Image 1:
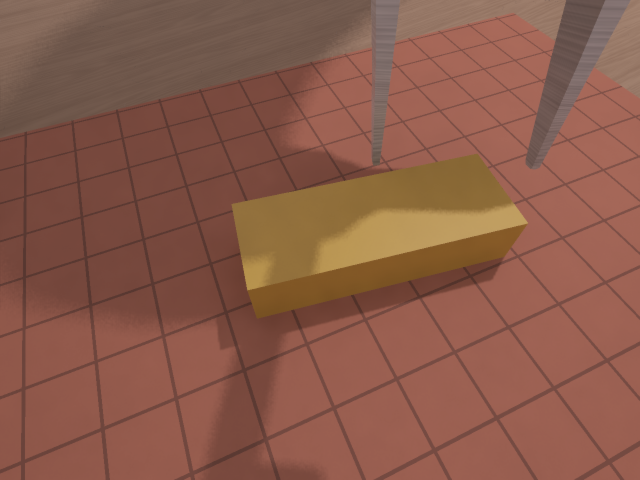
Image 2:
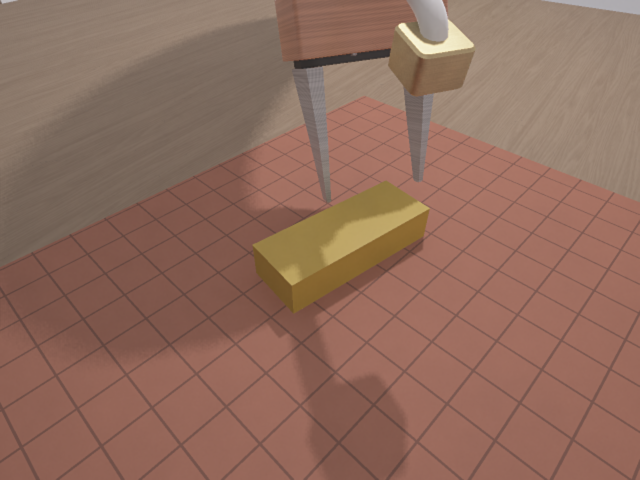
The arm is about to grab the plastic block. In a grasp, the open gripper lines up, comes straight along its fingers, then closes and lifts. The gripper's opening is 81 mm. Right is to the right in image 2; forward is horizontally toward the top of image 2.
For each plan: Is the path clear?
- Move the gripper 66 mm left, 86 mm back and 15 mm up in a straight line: No.
